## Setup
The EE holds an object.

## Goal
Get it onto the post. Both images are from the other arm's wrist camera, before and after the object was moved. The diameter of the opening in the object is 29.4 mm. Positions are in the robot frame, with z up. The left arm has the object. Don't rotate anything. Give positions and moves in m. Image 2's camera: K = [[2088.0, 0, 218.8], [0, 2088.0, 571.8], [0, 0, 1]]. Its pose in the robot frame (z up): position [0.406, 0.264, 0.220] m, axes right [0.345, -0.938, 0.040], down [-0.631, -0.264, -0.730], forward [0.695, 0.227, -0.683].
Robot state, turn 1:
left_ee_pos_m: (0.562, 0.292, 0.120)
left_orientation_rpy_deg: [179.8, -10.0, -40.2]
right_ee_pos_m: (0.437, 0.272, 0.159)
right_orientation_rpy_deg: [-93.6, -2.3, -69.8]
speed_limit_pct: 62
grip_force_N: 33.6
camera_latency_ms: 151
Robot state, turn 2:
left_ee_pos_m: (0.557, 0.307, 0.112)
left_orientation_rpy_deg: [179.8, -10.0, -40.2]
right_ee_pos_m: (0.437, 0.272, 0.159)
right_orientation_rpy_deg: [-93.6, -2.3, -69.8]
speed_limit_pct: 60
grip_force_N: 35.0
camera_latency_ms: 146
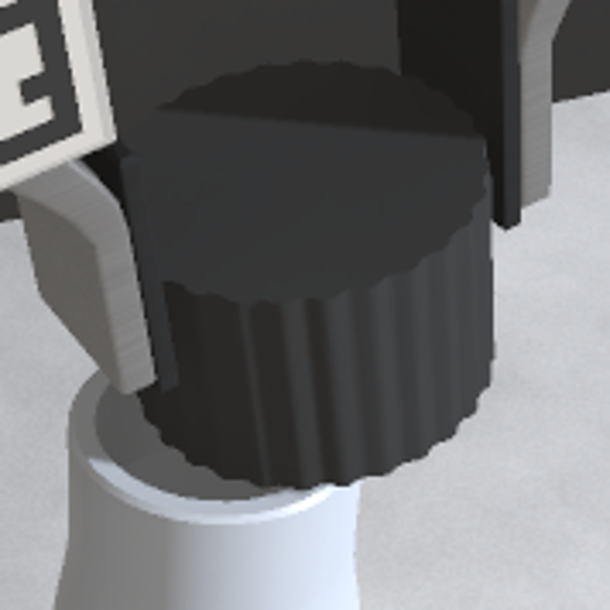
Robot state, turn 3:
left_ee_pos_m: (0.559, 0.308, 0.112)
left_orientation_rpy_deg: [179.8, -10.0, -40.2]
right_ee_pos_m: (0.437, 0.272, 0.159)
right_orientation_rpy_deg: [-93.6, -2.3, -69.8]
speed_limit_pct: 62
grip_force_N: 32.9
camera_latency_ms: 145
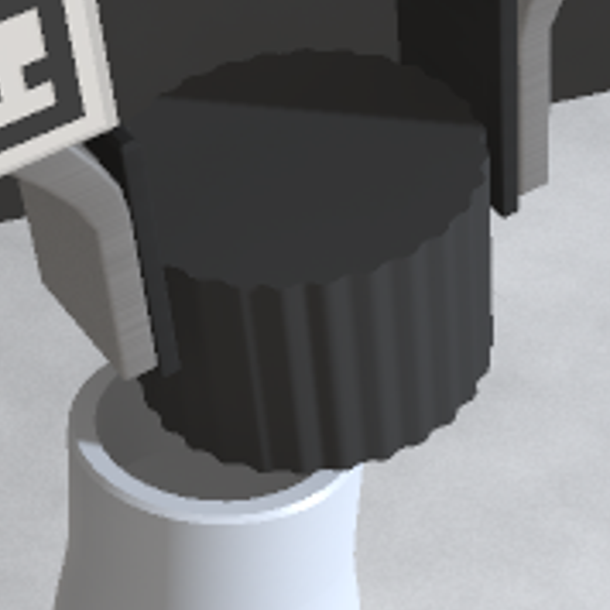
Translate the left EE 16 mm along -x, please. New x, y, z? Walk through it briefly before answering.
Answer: Now at (0.559, 0.308, 0.112)
Move by (-0.016, 0.000, 0.000)
x: 0.559 - 0.016 = 0.543
y: 0.308 + 0.000 = 0.308
z: 0.112 + 0.000 = 0.112
=> (0.543, 0.308, 0.112)

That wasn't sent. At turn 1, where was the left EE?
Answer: (0.562, 0.292, 0.120)
